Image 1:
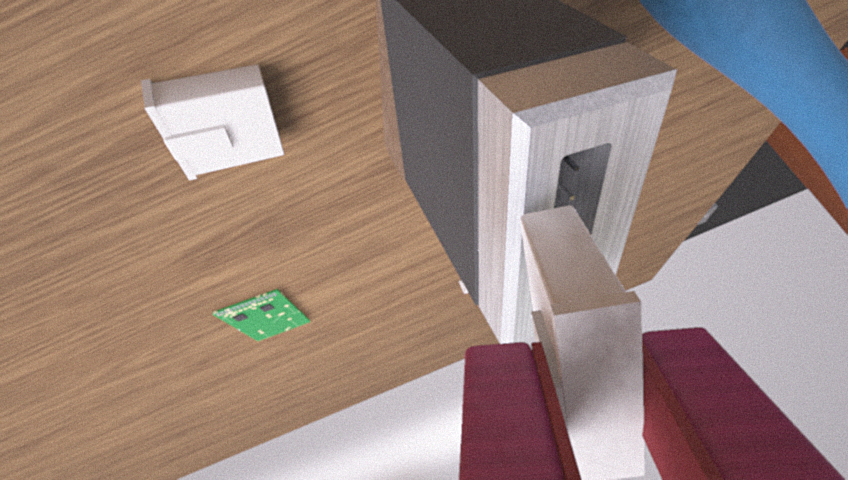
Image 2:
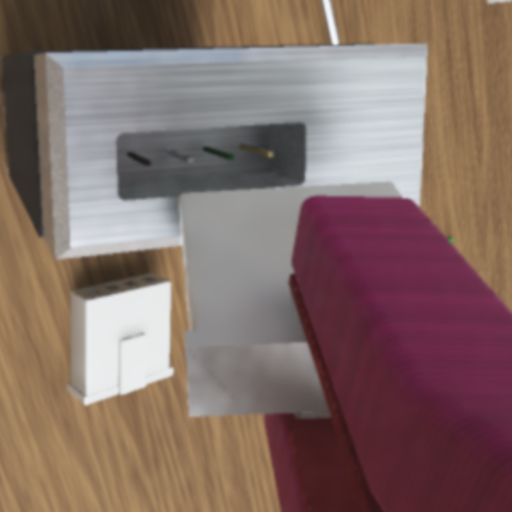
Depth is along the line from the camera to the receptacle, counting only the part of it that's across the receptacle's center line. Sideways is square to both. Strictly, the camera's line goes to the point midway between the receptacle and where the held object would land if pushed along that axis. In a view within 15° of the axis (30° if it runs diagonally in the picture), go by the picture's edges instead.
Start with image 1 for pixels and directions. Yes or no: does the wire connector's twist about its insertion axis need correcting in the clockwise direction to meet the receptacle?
Yes

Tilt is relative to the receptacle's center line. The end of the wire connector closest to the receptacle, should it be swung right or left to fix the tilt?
It should be swung left.

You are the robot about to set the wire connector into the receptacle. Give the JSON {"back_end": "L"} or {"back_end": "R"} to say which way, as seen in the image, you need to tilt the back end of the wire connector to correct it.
{"back_end": "R"}

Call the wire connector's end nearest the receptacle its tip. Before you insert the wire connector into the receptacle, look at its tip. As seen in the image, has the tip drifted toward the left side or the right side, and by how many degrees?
The right side, 7 degrees

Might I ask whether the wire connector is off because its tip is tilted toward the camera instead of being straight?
No

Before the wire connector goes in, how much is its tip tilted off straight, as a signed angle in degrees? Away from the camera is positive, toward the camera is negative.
+25°

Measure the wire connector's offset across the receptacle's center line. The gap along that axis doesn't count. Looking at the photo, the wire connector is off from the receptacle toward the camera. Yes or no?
No

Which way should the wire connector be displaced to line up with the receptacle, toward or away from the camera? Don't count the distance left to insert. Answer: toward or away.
toward

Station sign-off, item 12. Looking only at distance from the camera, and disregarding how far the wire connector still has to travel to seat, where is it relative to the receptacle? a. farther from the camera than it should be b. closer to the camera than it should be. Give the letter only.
a

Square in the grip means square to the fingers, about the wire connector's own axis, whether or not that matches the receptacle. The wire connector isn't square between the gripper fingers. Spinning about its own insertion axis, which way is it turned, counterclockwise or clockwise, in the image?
counterclockwise

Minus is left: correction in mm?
9.3 mm

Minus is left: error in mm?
-9.3 mm

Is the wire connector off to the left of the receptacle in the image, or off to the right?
It's off to the left.
